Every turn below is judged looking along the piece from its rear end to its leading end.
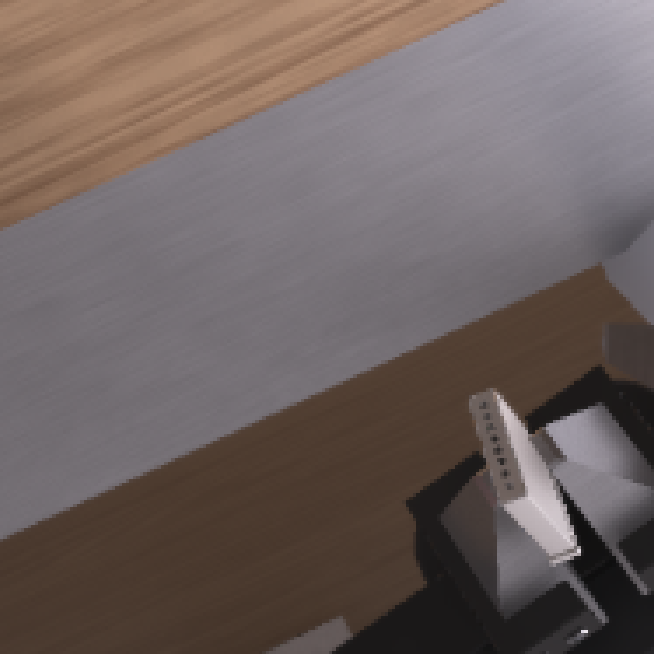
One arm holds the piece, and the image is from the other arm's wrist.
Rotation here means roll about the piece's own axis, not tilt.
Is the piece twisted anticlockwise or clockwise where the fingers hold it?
Anticlockwise
